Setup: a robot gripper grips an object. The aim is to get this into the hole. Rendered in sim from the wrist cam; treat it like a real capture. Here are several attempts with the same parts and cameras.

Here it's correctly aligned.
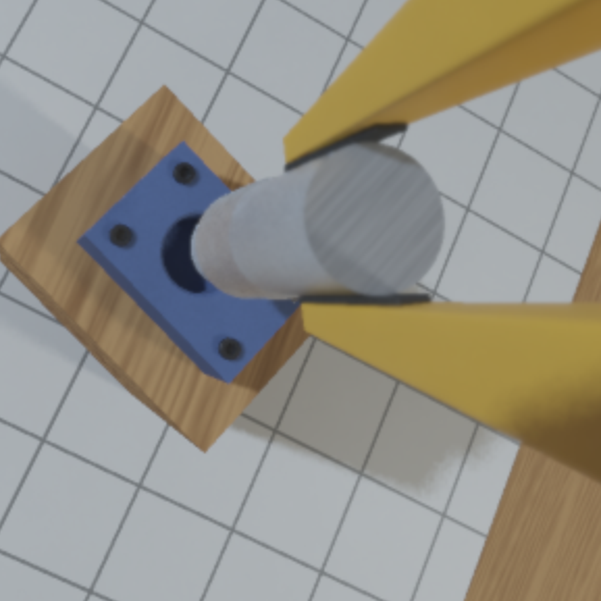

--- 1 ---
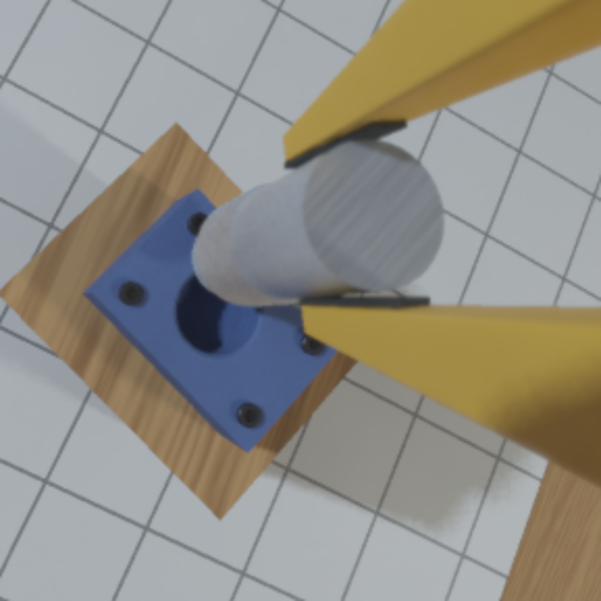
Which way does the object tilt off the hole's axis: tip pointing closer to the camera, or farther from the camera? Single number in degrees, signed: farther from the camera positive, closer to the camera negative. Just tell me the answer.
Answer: 0.1
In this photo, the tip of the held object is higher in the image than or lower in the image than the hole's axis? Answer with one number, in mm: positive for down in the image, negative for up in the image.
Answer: -10.7
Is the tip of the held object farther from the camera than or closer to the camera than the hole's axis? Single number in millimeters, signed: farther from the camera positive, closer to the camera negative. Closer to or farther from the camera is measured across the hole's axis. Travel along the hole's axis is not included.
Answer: 0.2
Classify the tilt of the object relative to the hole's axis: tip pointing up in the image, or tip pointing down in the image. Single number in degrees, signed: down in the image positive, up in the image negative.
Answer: 2.4
